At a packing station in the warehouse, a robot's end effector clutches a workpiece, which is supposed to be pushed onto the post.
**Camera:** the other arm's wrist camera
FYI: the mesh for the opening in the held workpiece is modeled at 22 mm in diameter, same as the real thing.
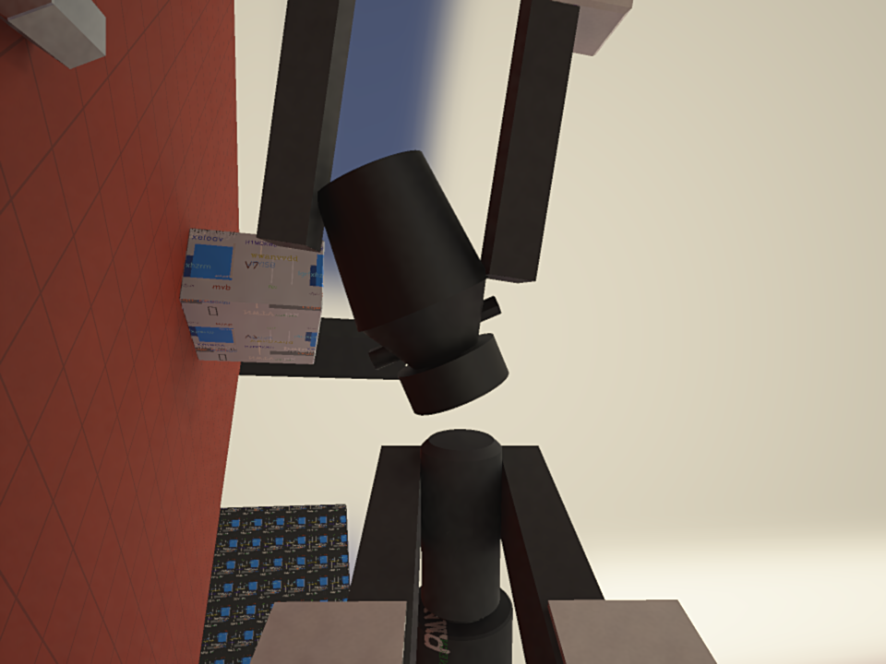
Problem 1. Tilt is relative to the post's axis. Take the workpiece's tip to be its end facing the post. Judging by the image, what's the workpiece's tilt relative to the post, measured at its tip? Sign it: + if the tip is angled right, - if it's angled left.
23°
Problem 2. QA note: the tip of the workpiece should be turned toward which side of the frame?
Left
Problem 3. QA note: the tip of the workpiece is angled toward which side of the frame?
Right
